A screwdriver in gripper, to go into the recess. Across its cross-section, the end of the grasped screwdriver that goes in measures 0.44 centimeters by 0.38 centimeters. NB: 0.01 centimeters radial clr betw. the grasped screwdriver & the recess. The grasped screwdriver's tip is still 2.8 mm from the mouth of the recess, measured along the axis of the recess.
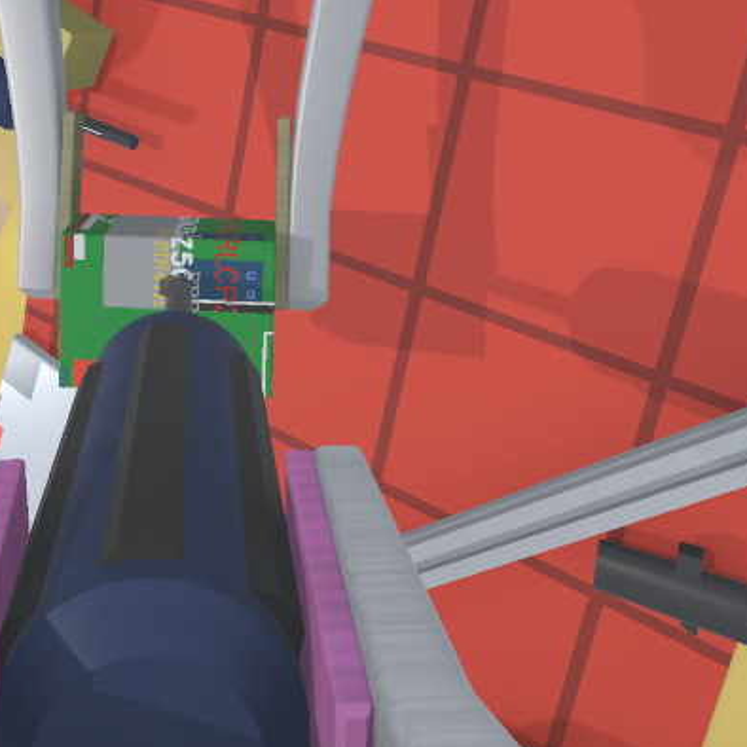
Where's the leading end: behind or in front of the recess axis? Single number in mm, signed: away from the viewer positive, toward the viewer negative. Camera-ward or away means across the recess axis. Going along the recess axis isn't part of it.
-1.6
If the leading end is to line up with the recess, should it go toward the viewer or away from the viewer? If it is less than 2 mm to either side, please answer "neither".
neither
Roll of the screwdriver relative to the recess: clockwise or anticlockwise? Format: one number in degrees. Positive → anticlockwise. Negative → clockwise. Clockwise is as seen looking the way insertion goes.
-2
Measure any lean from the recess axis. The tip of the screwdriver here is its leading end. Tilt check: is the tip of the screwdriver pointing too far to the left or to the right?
left
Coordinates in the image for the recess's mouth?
(170, 287)
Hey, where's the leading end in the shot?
(180, 286)
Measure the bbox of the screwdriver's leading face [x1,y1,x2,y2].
[168, 274, 191, 298]
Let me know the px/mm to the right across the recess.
5.8
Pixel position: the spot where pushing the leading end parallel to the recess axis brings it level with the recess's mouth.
(181, 281)
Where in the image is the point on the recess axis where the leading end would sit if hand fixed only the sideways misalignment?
(168, 292)
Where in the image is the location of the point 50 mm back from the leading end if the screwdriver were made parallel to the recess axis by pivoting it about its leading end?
(139, 412)
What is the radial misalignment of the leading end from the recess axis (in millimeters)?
2.2 mm
